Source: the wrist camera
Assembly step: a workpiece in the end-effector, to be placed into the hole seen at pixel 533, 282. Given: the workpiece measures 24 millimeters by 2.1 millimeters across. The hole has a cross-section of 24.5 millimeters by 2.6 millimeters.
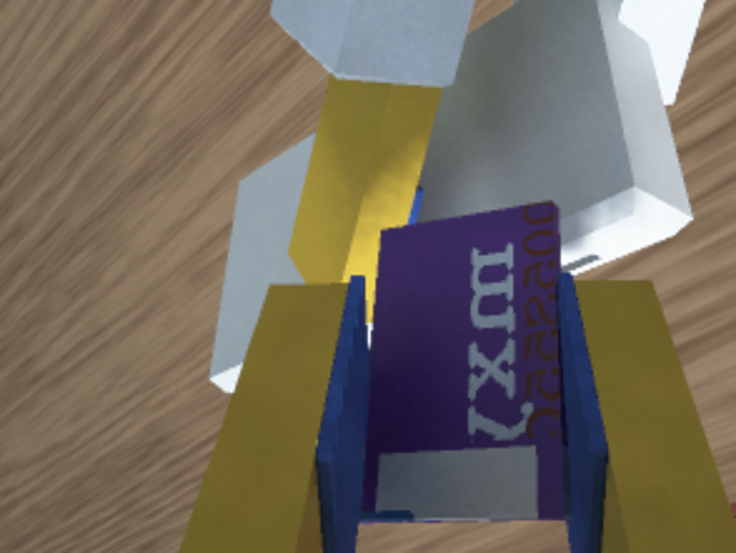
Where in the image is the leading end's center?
[466, 217]
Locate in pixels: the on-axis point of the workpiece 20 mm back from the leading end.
[461, 391]
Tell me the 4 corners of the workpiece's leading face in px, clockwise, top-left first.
[380, 229], [552, 199], [558, 205], [389, 234]
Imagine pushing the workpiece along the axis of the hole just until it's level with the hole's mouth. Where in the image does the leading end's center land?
[466, 207]
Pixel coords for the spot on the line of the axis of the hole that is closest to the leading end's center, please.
[534, 291]
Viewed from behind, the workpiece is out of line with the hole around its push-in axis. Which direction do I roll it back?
Counterclockwise
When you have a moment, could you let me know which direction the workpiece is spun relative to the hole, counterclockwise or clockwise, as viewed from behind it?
Clockwise
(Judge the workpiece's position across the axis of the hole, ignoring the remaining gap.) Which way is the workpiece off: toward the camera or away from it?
Toward the camera, 25.9 mm.
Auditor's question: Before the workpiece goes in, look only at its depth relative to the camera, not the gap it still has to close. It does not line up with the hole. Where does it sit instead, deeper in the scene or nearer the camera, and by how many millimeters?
Nearer the camera, 25.9 mm
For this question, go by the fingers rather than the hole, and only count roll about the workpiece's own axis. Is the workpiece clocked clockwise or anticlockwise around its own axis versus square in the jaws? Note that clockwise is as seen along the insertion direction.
Anticlockwise
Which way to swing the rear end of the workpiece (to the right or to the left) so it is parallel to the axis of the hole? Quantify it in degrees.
5 degrees right
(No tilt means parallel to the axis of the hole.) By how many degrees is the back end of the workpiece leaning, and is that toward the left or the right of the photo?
5°, toward the left.
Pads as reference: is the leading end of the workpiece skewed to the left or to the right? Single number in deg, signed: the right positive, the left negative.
2
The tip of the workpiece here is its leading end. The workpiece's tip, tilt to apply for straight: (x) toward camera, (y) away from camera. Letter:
y
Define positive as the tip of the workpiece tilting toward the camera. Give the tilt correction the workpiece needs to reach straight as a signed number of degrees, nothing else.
-4
